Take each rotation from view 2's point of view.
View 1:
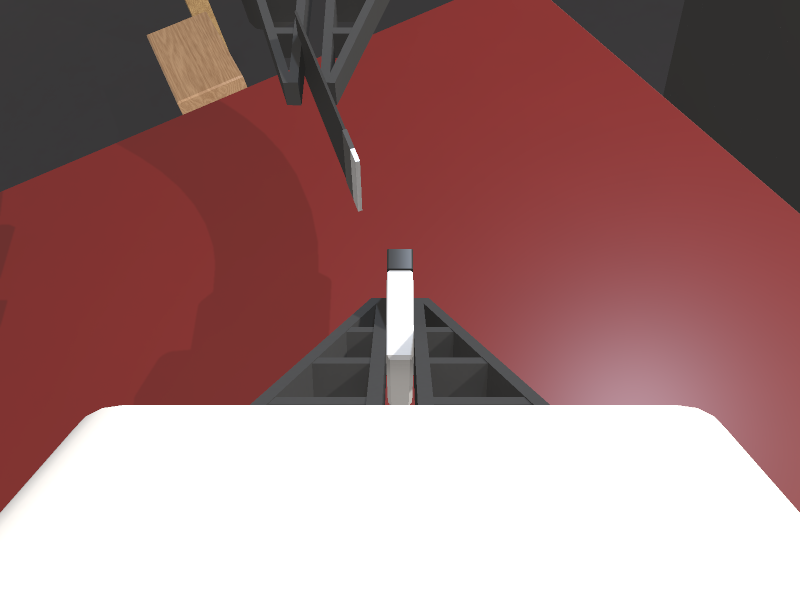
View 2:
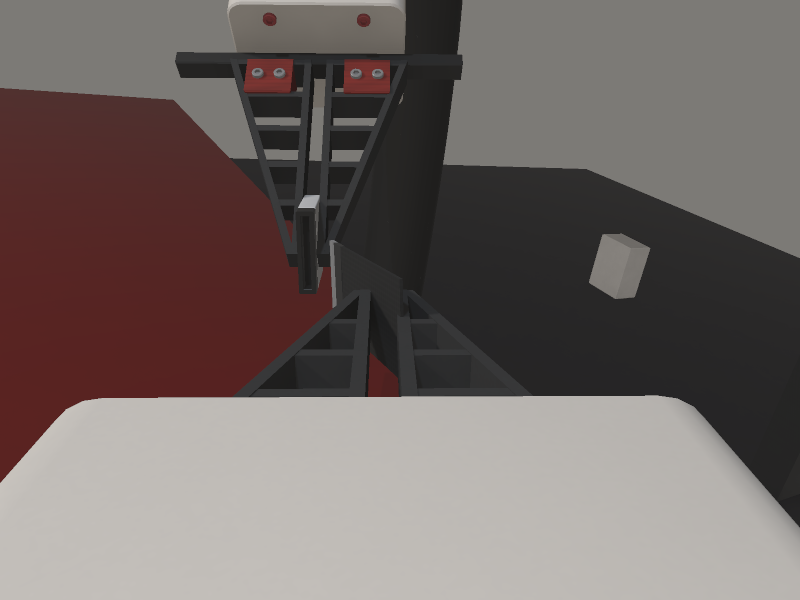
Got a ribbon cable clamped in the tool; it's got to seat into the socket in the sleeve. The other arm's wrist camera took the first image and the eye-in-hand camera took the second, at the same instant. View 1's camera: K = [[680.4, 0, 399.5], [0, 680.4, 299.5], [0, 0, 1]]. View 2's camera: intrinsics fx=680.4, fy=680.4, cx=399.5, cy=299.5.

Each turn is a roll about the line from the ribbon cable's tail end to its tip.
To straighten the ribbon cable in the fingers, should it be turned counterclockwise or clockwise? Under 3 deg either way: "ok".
ok

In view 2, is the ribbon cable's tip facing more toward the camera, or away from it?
away
